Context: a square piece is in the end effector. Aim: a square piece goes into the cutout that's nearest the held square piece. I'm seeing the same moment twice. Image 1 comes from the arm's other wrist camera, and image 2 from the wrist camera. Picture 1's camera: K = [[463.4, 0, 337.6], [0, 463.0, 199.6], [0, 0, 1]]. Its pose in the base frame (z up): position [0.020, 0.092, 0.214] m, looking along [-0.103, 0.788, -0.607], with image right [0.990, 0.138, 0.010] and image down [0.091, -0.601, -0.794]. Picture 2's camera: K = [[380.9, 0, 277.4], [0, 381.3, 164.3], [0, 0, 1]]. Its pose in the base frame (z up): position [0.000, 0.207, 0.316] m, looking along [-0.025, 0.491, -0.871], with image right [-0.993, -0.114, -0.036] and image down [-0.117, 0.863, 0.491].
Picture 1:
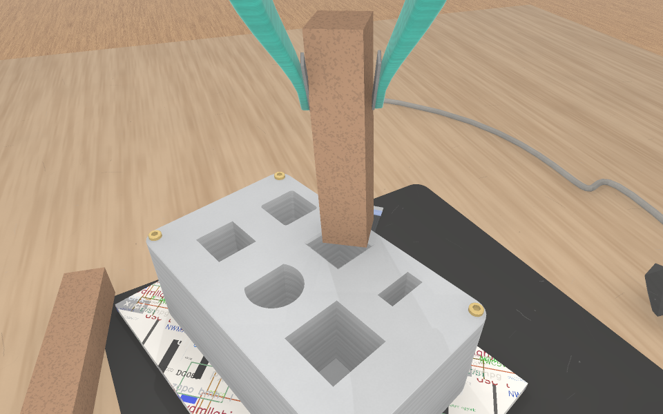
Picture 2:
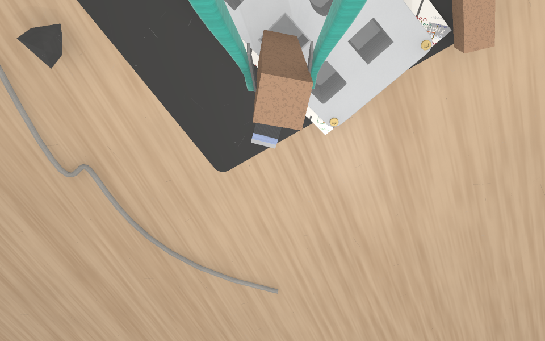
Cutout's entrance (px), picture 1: [339, 243]
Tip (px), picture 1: [348, 230]
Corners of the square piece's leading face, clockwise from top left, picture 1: [332, 214], [373, 218], [366, 247], [322, 242]
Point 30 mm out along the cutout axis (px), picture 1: [339, 194]
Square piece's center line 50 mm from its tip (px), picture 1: [344, 143]
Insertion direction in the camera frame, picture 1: [-0.01, 0.79, 0.61]
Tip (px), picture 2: [277, 49]
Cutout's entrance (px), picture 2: [284, 40]
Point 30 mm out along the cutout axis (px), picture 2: [283, 51]
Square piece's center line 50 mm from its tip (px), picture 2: [279, 70]
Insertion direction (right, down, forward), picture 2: [0.04, -0.49, 0.87]
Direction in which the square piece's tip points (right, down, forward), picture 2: [-0.02, -0.48, 0.88]
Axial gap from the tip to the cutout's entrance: 5 mm
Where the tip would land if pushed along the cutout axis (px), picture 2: [277, 48]
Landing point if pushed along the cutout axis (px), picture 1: [348, 237]
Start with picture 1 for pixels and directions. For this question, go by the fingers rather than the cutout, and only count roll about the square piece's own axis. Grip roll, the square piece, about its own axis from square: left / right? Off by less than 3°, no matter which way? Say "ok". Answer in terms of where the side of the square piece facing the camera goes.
Left
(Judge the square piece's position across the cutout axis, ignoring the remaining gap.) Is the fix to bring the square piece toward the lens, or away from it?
Toward the lens, 5 mm.
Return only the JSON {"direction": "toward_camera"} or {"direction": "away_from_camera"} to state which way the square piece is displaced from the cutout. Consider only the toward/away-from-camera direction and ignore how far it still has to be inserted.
{"direction": "away_from_camera"}
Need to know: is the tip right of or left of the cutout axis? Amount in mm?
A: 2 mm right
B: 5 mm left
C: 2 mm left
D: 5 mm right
D
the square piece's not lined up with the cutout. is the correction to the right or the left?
to the left
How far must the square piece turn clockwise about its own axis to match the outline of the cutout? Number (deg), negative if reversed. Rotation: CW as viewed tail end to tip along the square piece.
+34
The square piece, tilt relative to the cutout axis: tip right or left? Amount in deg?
Right, 3°
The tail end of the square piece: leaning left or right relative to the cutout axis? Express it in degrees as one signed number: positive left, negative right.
+3
